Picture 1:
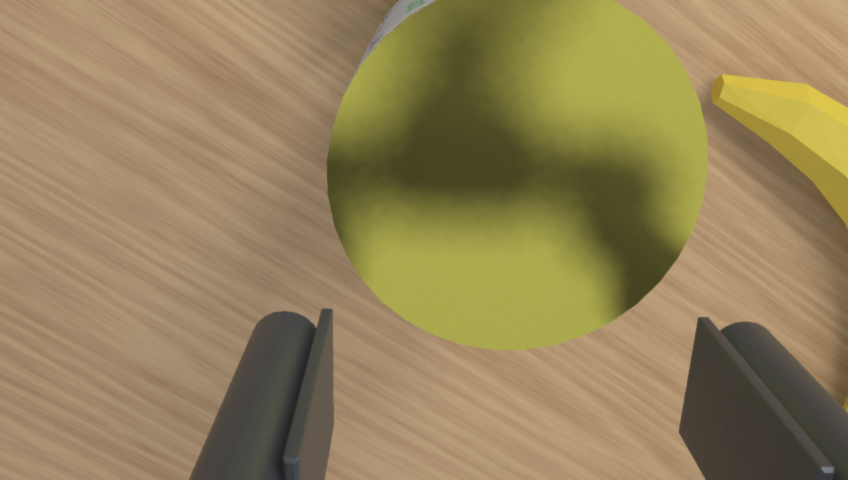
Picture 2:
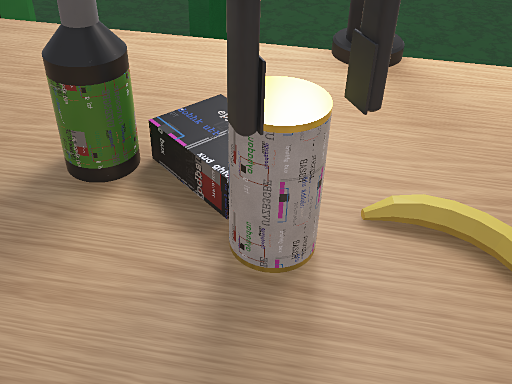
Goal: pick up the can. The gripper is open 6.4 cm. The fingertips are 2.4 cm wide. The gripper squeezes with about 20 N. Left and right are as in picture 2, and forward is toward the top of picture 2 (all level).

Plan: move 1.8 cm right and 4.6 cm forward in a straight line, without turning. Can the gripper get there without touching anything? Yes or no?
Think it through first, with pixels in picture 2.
Path of the gripper's tip: (306, 115) to (328, 80)
Height above the table: 12.8 cm to 12.8 cm
Nothing is in the way.
Answer: Yes
